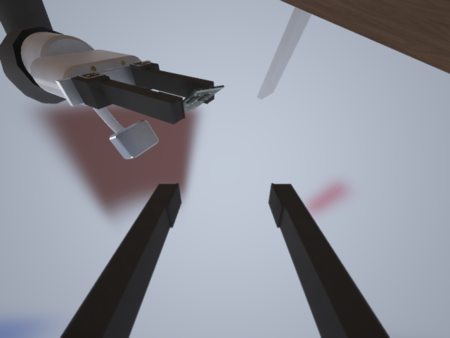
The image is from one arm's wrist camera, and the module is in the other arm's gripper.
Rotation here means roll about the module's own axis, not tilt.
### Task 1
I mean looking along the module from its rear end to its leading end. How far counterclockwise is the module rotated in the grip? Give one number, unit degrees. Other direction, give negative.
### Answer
11
